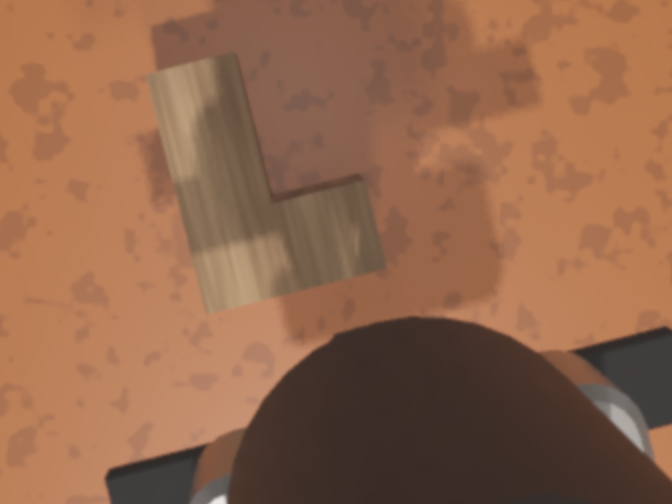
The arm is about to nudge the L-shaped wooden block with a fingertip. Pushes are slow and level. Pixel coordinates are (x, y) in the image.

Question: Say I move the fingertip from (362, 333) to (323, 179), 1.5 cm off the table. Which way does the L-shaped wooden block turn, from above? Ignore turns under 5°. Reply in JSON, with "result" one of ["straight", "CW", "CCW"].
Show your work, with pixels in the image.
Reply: In the image, it goes mostly up.
The center of mass is at (251, 193).
The push's line passes right of the center of mass.
Pushing up, right of the center of mass, turns it counterclockwise.
Answer: {"result": "CCW"}
